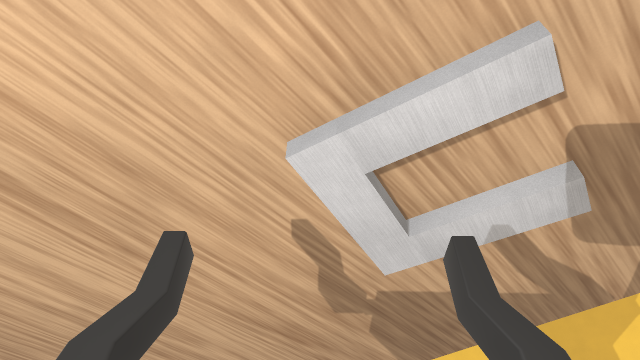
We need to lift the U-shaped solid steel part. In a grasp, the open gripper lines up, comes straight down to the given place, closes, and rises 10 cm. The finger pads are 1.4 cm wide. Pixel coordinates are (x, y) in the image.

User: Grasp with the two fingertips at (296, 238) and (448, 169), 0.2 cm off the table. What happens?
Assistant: It's held firmly, and lifts cleanly.

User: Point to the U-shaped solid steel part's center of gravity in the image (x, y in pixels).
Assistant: (428, 183)
